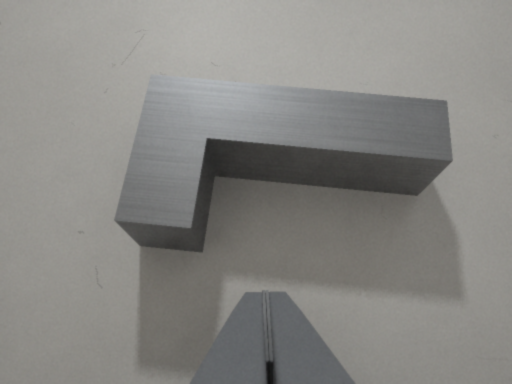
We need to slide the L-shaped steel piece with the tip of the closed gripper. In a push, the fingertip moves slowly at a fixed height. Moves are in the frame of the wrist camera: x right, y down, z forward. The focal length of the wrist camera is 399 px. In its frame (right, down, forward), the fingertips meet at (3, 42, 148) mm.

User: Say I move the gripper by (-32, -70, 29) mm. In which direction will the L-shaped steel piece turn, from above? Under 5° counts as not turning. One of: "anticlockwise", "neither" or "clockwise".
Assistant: clockwise
